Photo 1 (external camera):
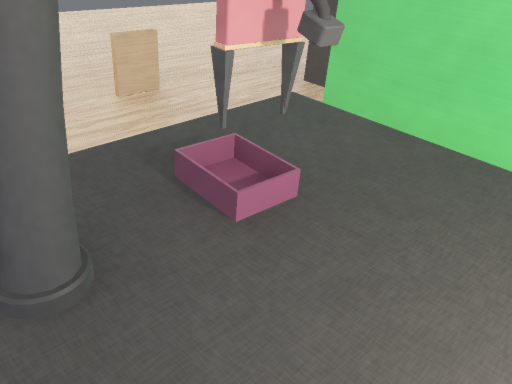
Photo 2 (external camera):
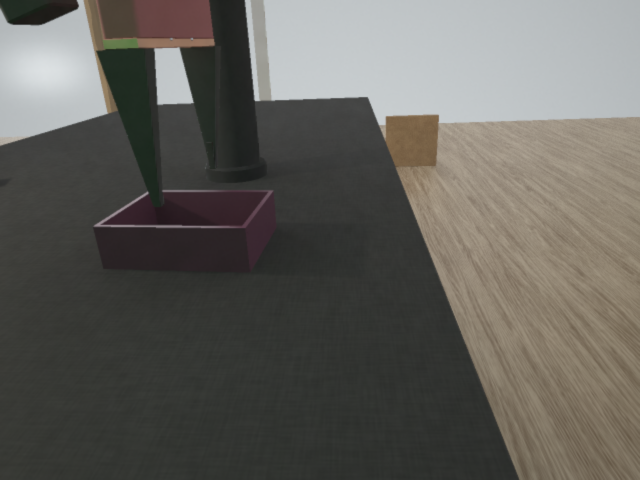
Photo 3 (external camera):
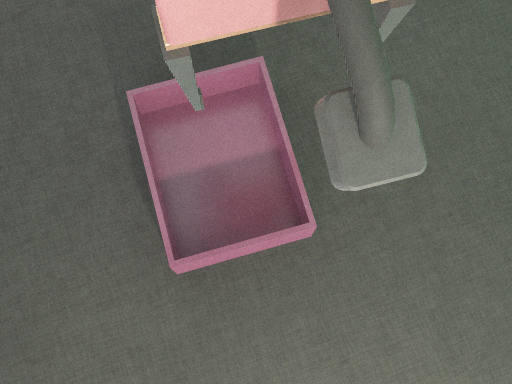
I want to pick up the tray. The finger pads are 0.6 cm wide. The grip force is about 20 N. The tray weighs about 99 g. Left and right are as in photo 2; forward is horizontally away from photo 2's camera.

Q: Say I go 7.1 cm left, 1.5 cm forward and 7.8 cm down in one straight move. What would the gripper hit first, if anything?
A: The tray
